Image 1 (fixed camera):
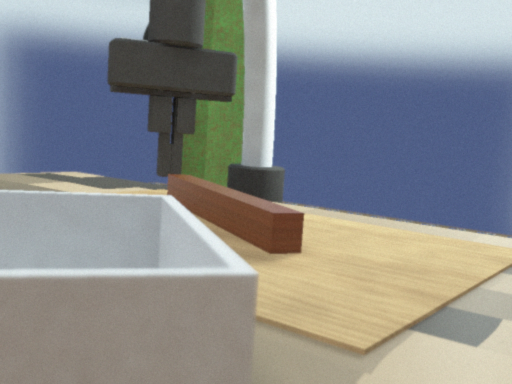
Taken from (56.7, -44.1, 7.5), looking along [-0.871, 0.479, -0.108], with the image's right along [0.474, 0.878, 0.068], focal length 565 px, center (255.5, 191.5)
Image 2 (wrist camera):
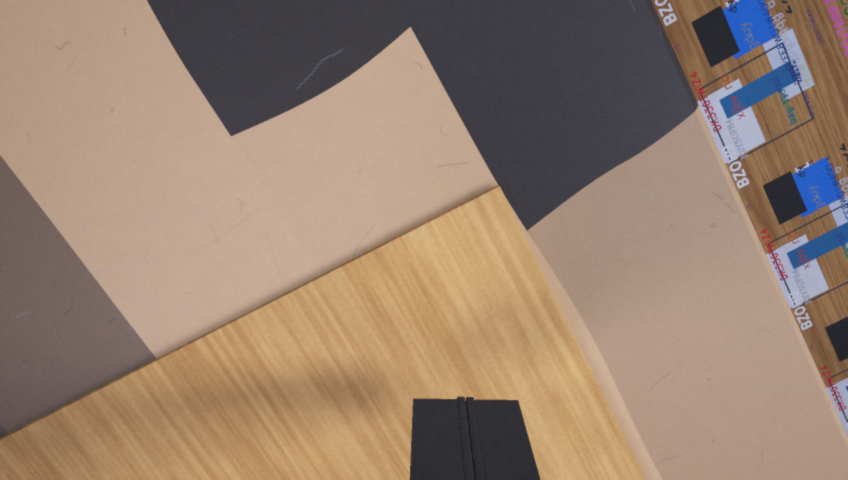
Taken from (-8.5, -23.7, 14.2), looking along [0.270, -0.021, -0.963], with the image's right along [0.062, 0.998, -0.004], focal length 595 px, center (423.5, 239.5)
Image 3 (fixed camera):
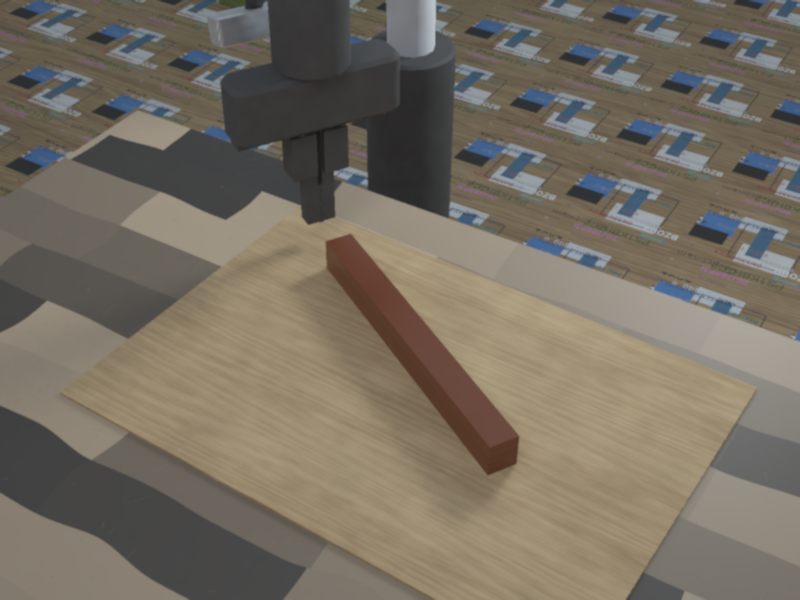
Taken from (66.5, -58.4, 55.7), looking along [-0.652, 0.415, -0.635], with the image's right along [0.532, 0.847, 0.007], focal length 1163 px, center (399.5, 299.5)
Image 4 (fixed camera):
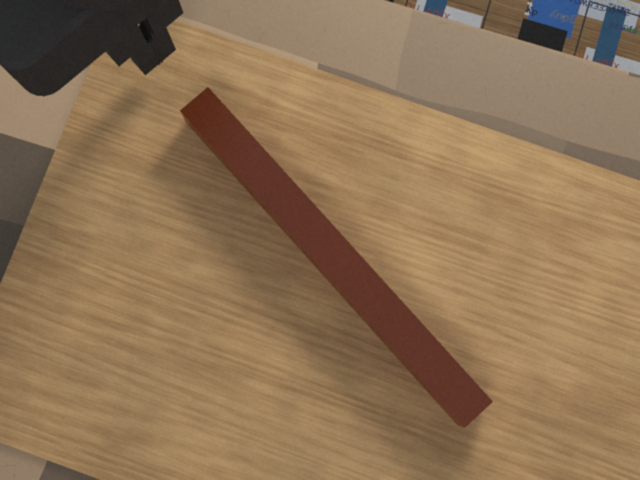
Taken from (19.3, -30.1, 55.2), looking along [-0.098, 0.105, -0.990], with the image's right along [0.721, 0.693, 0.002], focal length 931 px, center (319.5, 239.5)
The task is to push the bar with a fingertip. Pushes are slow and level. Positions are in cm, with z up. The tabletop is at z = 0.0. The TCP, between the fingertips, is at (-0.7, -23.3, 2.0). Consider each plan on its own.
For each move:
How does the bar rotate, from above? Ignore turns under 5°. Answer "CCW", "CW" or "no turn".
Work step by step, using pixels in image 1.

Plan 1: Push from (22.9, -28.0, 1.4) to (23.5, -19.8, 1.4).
Center of mass: (219, 204)
Path: (221, 220) to (327, 219)
Looking along the push, its line passes 8.0 cm right of the center of mass.
Pushing on the right turns it counterclockwise.
Answer: CCW

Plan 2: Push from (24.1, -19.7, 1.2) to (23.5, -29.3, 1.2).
Center of mass: (219, 204)
Path: (332, 224) to (206, 226)
Looking along the push, its line passes 8.6 cm left of the center of mass.
Pushing on the left turns it clockwise.
Answer: CW

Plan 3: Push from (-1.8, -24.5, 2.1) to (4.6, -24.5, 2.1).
Center of mass: (219, 204)
Path: (154, 174) to (175, 180)
The line of the push goes through the center of mass.
That leaves almost no lever to turn it.
Answer: no turn

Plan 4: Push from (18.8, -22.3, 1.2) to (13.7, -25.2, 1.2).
Center of mass: (219, 204)
Path: (265, 212) to (205, 203)
Looking along the push, its line passes 0.1 cm right of the center of mass.
That leaves almost no lever to turn it.
Answer: no turn

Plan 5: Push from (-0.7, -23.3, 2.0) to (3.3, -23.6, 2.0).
Center of mass: (219, 204)
Path: (168, 176) to (179, 180)
The line of the push goes through the center of mass.
That leaves almost no lever to turn it.
Answer: no turn

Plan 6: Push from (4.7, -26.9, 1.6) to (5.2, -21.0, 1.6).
Center of mass: (219, 204)
Path: (151, 186) to (210, 187)
Looking along the push, its line passes 10.2 cm left of the center of mass.
Pushing on the left turns it clockwise.
Answer: CW

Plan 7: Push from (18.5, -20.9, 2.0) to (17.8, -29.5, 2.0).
Center of mass: (219, 204)
Path: (279, 201) to (173, 200)
Looking along the push, its line passes 3.1 cm left of the center of mass.
Pushing on the left turns it clockwise.
Answer: CW

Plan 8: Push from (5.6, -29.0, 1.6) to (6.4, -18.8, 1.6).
Center of mass: (219, 204)
Path: (132, 186) to (235, 188)
Looking along the push, its line passes 9.1 cm left of the center of mass.
Pushing on the left turns it clockwise.
Answer: CW
